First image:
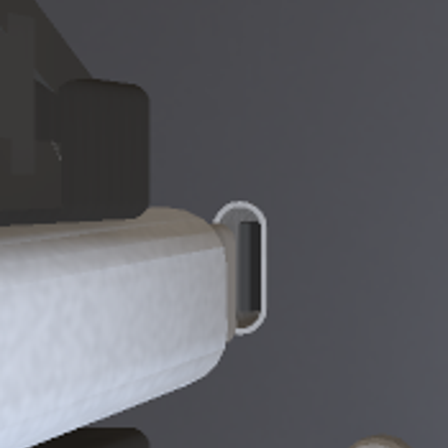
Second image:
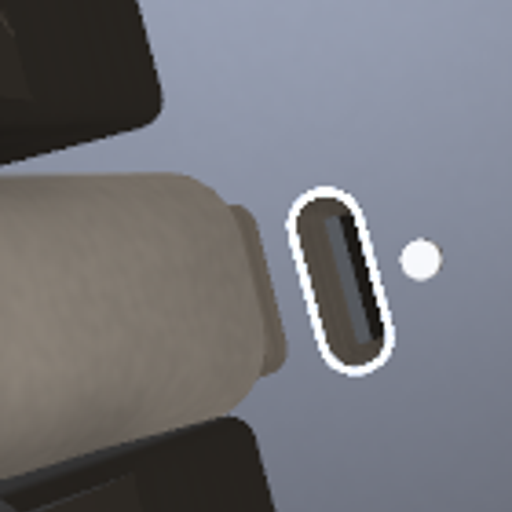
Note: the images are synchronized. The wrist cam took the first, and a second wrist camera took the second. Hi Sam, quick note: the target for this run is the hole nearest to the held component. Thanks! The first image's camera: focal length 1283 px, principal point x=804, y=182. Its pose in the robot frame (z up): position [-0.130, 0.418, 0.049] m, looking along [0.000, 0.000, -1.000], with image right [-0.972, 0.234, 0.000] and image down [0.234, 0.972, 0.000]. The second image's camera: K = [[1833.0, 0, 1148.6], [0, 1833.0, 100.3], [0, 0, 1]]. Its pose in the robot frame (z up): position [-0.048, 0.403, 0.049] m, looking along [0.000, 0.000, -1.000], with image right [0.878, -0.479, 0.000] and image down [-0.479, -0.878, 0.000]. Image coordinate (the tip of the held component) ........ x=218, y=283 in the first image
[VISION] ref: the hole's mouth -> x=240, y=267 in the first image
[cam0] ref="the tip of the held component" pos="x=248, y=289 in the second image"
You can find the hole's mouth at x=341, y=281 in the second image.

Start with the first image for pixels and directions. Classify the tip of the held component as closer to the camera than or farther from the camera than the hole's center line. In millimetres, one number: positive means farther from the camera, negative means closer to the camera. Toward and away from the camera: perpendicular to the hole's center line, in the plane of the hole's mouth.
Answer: -1

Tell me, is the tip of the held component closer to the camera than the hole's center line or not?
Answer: yes

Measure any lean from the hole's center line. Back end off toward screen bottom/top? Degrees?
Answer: Toward screen bottom, 1.9°

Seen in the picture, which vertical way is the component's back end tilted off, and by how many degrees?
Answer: Down, 1.9°

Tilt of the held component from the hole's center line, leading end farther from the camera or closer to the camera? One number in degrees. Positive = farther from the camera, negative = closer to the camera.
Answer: -0.6

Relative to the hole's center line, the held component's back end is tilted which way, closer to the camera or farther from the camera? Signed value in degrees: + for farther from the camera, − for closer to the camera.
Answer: 0.6
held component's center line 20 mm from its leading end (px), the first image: x=41, y=327
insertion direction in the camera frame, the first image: [0.00, 0.00, 1.00]
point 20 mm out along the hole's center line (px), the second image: x=120, y=330
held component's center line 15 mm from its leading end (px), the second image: x=58, y=316
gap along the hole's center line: 6 mm
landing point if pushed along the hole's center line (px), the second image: x=311, y=276
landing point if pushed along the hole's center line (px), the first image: x=259, y=276

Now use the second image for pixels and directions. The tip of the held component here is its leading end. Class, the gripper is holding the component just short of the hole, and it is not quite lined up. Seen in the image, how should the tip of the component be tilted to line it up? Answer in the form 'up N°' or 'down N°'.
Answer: up 2.0°

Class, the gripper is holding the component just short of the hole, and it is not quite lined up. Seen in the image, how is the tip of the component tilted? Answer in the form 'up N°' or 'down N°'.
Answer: down 2.0°
